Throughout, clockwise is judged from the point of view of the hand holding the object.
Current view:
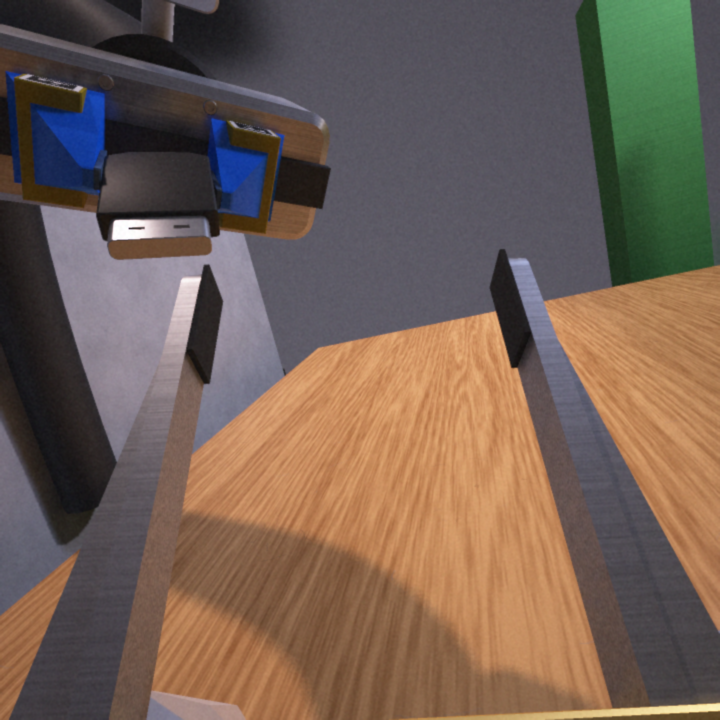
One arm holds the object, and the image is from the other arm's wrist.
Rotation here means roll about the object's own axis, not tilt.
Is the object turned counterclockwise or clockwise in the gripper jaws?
Clockwise
